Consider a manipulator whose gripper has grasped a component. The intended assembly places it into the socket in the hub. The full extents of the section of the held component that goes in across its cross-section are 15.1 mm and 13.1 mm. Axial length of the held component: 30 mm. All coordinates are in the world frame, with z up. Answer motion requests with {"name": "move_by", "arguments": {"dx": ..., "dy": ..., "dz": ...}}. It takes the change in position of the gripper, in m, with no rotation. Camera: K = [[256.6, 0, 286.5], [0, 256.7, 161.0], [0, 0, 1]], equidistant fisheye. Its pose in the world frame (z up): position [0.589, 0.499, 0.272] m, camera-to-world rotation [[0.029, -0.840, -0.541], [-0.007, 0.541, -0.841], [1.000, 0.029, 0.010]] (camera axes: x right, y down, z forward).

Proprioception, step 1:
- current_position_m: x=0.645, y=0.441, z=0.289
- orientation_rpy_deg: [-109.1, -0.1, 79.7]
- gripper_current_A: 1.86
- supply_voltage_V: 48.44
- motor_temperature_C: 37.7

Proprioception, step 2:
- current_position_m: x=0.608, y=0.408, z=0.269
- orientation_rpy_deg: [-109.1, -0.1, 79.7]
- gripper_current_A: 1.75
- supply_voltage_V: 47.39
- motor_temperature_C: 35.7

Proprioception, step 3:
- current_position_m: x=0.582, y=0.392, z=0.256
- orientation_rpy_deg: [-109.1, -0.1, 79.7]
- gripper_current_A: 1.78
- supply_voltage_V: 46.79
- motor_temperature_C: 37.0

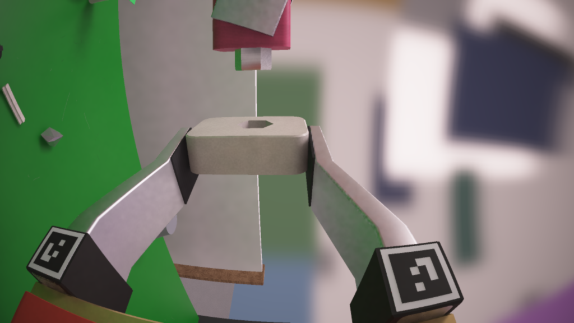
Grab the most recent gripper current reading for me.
1.78 A
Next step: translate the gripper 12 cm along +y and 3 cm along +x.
{"name": "move_by", "arguments": {"dx": 0.030, "dy": 0.120, "dz": 0.000}}
